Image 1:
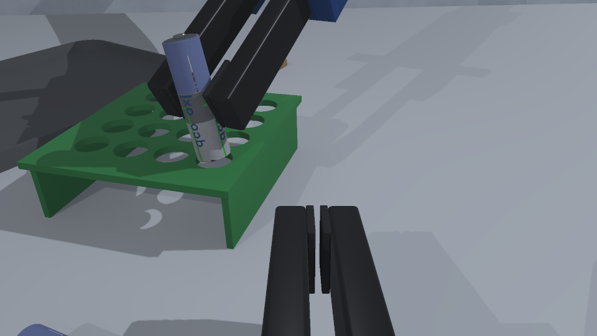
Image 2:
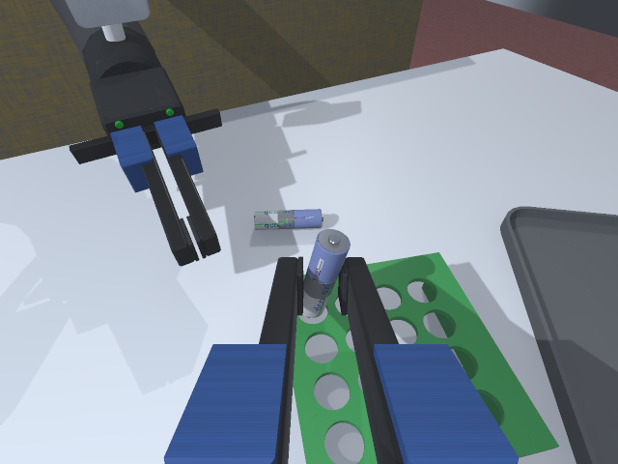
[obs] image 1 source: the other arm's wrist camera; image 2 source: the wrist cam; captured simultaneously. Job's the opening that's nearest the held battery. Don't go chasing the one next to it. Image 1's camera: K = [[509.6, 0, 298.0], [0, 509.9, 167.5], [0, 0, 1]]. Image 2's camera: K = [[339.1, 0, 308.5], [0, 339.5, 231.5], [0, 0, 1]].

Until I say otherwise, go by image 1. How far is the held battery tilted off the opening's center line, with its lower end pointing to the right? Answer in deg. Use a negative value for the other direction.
9
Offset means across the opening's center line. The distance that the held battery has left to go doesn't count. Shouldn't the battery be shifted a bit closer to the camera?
No
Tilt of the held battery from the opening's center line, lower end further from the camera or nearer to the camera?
Nearer
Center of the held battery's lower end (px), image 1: (214, 155)
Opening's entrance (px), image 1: (214, 158)
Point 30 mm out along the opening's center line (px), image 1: (206, 92)
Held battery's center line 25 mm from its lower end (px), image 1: (198, 99)
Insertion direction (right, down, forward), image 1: [0.02, 0.87, 0.49]
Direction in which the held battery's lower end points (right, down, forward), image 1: [0.20, 0.89, 0.41]
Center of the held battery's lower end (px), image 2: (310, 306)
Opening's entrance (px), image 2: (312, 310)
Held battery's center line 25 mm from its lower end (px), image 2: (320, 277)
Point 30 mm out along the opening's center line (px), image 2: (313, 275)
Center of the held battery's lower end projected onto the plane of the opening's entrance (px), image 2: (310, 308)
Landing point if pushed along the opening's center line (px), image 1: (215, 160)
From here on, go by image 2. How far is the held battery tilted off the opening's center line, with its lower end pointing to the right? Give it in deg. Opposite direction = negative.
-11
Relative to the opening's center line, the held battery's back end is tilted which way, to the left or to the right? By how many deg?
11 degrees right
